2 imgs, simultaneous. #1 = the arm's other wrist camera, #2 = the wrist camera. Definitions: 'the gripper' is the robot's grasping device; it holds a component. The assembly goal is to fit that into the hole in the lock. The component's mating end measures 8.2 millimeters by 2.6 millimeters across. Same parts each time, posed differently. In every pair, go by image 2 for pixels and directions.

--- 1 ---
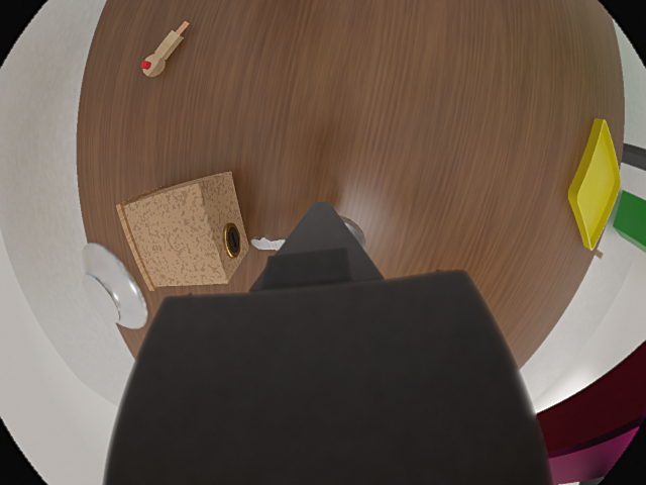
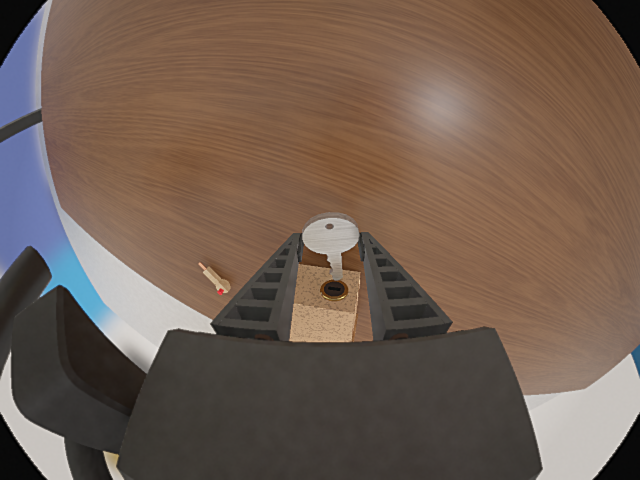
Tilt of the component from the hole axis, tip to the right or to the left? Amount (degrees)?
3.9° right

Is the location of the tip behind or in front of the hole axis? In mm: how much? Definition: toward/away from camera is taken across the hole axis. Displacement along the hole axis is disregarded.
1 mm in front

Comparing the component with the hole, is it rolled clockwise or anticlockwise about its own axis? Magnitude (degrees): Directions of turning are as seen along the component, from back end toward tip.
13.8° anticlockwise

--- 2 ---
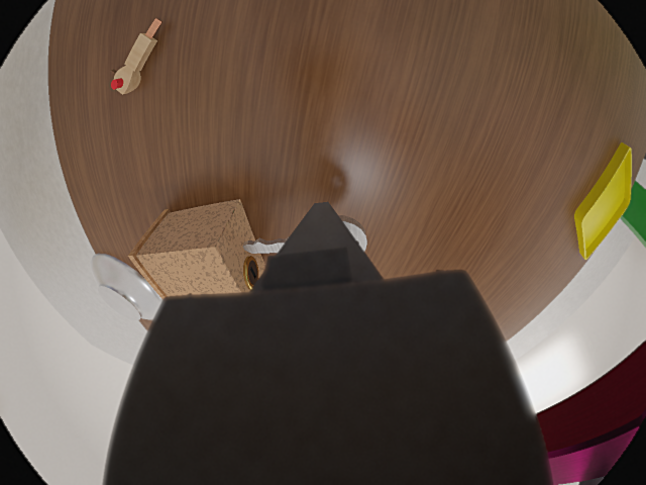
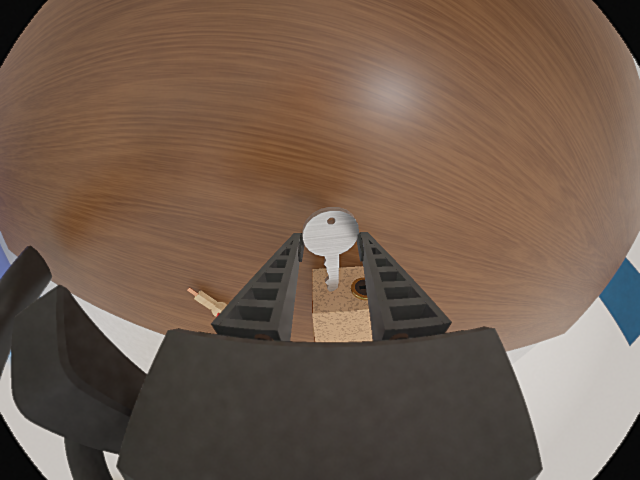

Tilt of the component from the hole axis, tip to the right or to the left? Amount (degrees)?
0.6° left

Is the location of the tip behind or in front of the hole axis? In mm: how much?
8 mm in front

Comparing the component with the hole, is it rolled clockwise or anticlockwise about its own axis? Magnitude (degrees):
5.8° anticlockwise

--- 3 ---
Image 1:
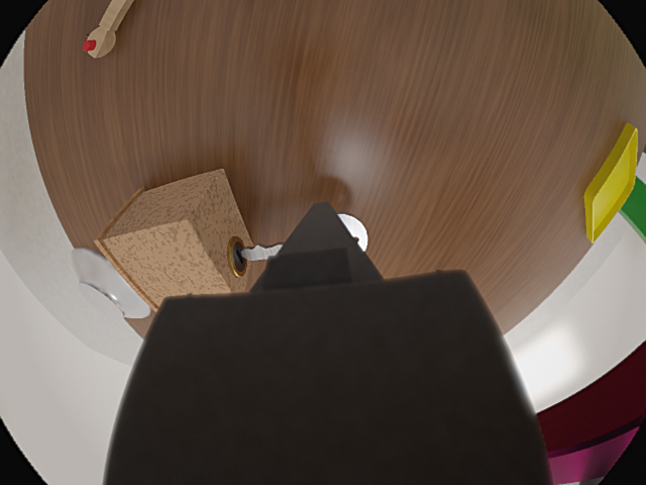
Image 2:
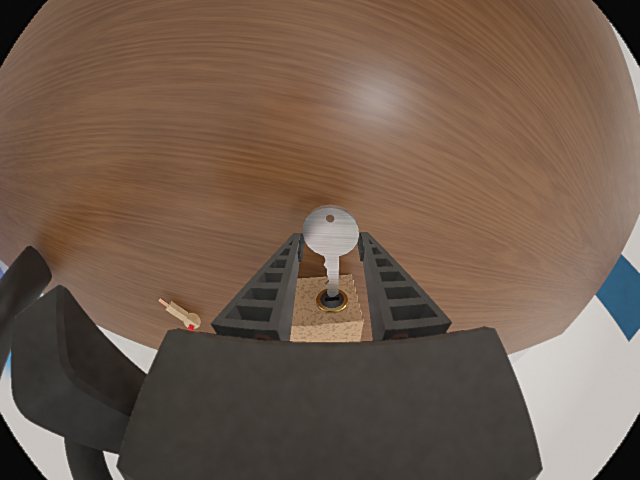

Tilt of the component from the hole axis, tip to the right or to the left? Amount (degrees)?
0.1° right

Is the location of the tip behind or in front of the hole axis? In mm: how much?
2 mm behind

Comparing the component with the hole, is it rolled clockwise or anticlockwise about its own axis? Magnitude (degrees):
11.9° clockwise
